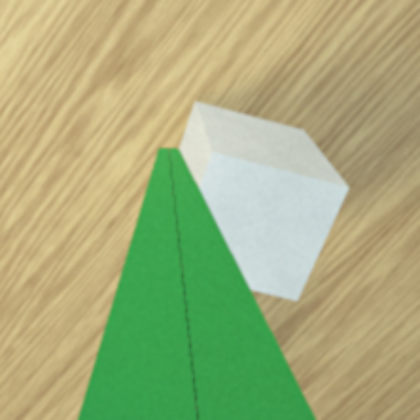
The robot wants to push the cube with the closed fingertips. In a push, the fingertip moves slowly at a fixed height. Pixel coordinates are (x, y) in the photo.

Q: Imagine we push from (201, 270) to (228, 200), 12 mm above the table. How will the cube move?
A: It slides along with almost no turn.
